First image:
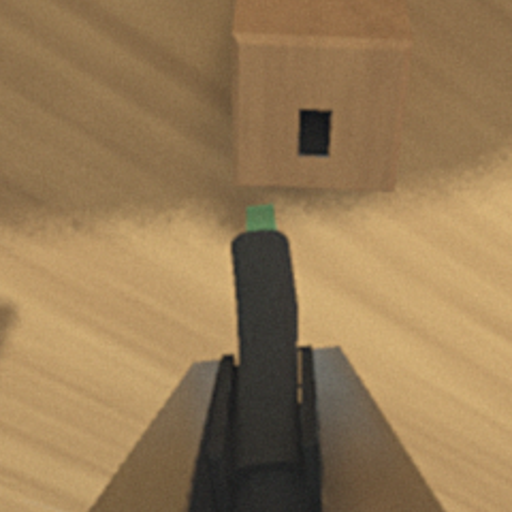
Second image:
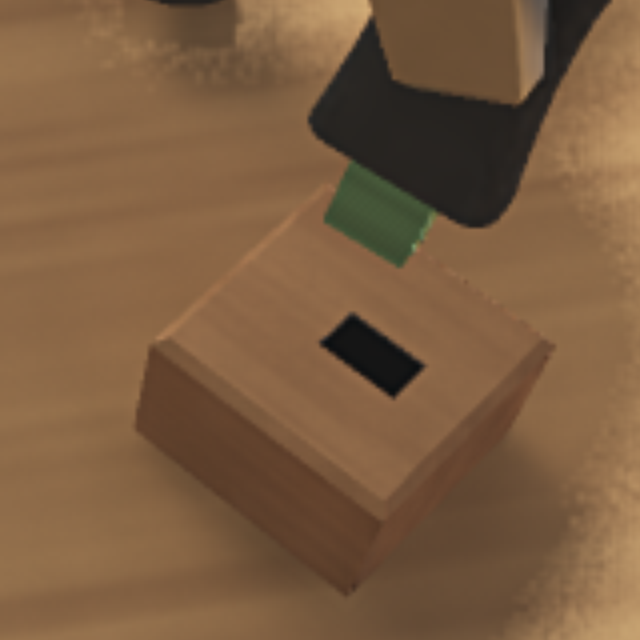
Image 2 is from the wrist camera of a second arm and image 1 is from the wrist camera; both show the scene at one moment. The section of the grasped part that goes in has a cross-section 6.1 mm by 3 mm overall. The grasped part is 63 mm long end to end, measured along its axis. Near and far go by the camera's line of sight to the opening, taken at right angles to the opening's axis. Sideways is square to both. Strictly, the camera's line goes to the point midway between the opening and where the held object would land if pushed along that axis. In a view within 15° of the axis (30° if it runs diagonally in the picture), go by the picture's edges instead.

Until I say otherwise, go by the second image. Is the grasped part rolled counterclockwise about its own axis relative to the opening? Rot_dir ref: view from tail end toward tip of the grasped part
Yes

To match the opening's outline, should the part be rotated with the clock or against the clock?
with

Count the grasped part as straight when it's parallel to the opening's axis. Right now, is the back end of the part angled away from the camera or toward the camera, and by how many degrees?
Away from the camera, 3 degrees

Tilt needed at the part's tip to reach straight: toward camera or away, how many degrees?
Away, 3°

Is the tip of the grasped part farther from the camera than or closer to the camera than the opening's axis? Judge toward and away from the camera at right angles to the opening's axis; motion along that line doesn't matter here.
Closer

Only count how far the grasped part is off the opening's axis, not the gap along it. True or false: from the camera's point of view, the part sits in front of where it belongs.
True

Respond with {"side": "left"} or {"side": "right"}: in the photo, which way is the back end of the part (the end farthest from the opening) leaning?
{"side": "right"}

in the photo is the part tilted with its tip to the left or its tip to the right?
left
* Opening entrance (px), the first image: (314, 133)
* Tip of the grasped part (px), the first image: (263, 224)
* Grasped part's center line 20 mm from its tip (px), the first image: (269, 372)
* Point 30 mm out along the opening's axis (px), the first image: (315, 297)
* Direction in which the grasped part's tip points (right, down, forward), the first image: [-0.08, -0.64, 0.77]
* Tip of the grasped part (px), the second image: (372, 232)
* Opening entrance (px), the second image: (372, 354)
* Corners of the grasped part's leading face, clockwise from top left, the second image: (344, 194), (422, 242), (400, 270), (321, 222)
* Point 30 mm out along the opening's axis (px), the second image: (477, 90)
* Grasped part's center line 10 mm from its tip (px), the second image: (422, 132)
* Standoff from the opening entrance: 20.0 mm
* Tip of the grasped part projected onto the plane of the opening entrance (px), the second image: (315, 392)
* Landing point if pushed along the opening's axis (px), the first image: (270, 124)

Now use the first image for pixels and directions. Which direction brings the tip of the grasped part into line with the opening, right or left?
Right

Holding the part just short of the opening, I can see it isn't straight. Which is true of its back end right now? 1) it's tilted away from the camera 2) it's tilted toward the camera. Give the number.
1

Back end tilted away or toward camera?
away
